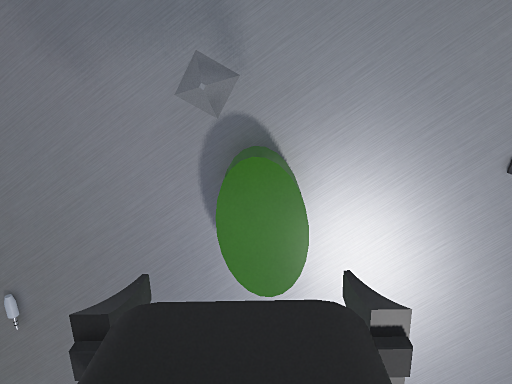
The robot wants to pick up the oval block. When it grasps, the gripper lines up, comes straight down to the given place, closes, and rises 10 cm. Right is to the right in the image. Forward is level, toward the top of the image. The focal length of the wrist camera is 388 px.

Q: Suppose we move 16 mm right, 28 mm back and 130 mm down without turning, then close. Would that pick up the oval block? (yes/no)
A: yes
